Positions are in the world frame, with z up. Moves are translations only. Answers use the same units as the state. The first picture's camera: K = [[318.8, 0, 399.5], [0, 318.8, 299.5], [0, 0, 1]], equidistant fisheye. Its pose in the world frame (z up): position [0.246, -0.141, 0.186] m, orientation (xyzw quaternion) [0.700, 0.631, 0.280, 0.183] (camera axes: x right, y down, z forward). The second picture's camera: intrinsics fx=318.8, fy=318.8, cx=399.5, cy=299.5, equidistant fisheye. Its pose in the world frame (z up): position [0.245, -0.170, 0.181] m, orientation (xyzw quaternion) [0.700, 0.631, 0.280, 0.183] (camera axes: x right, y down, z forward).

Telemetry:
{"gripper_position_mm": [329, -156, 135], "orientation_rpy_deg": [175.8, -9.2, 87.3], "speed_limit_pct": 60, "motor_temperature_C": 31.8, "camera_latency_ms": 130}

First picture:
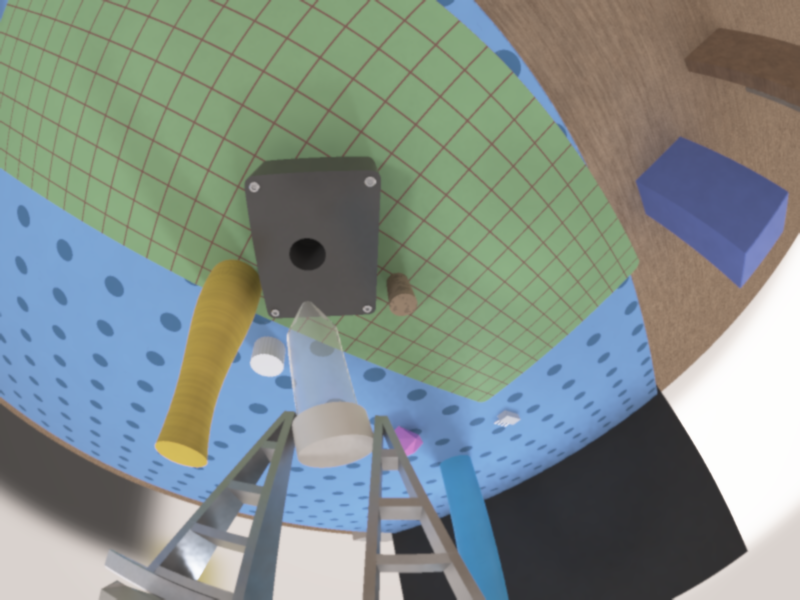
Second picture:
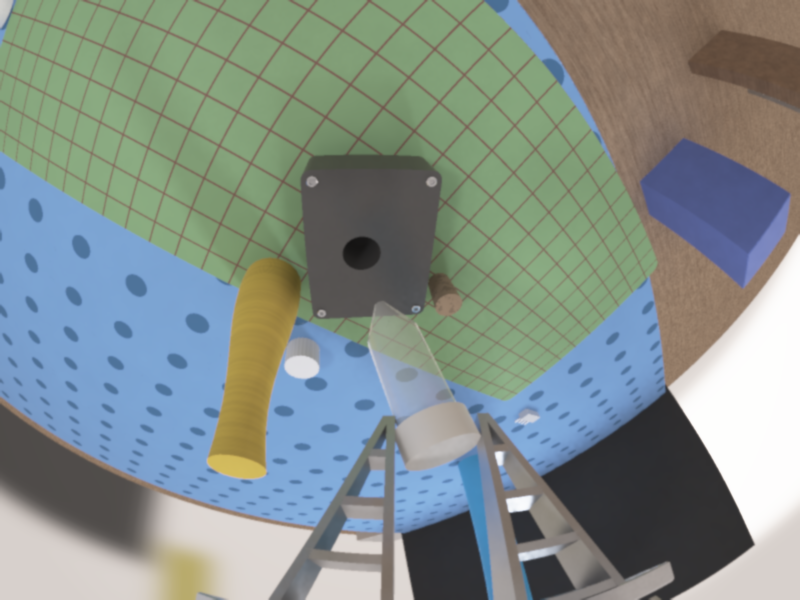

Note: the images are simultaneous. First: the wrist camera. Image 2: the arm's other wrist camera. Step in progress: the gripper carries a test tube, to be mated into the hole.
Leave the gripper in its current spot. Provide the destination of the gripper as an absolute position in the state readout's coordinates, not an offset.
[329, -156, 135]
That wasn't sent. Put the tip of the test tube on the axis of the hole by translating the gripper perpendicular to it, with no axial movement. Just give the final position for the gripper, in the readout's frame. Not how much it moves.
[333, -161, 135]
